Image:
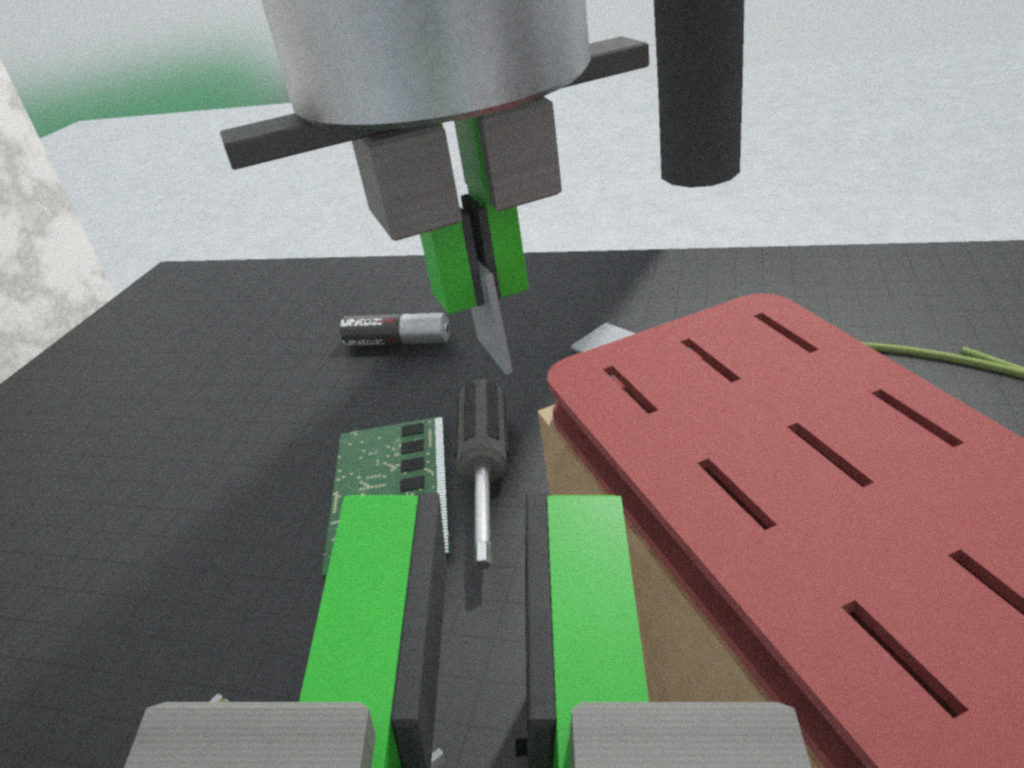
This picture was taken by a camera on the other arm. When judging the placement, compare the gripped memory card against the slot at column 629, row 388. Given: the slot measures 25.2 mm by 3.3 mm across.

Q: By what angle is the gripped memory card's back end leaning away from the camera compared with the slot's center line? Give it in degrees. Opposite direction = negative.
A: -1
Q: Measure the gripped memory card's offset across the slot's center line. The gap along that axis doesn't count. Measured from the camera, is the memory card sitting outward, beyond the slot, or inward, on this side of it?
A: Outward
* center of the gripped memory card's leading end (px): [494, 355]
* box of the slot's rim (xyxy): [602, 365, 658, 414]
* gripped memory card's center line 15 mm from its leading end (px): [485, 312]
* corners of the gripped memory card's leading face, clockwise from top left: [477, 338], [484, 336], [512, 372], [506, 375]
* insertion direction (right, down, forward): [0.14, 0.82, 0.56]
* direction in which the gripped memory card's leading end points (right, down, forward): [0.16, 0.81, 0.57]
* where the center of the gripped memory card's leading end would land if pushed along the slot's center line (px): [495, 360]
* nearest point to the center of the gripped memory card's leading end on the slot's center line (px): [628, 382]
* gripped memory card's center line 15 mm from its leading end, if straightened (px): [486, 311]
